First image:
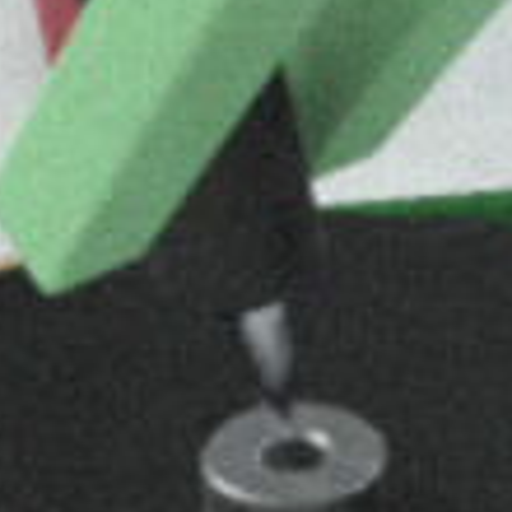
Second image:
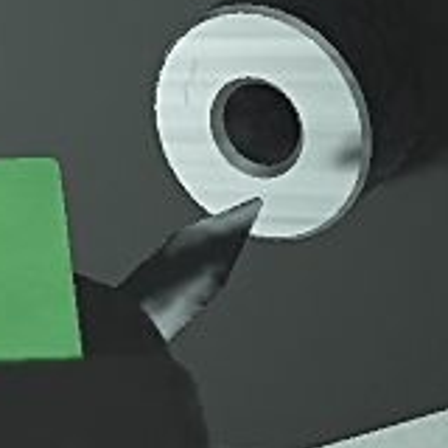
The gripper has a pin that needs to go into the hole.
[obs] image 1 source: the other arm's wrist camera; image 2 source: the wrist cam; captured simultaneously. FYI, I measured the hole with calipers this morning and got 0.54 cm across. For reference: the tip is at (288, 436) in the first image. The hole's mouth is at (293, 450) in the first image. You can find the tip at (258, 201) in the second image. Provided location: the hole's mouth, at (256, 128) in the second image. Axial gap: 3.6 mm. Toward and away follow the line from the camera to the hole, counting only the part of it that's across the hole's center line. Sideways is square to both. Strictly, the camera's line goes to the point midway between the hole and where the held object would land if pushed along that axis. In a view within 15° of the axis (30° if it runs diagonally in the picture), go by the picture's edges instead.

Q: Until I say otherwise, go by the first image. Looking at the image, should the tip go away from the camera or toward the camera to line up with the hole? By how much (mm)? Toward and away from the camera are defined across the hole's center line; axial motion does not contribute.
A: 3.6 mm away

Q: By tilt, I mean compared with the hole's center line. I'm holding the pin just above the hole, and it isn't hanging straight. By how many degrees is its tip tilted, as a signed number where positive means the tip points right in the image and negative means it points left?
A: 10°

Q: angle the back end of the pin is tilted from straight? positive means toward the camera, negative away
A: +4°

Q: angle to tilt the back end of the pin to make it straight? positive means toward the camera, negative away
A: -4°
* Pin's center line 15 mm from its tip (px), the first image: (246, 283)
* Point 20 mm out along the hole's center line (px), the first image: (284, 234)
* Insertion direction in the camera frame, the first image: [-0.06, 0.79, 0.61]
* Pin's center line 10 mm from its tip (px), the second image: (163, 294)
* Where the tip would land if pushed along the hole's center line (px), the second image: (288, 177)
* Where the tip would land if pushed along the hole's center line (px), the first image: (290, 474)
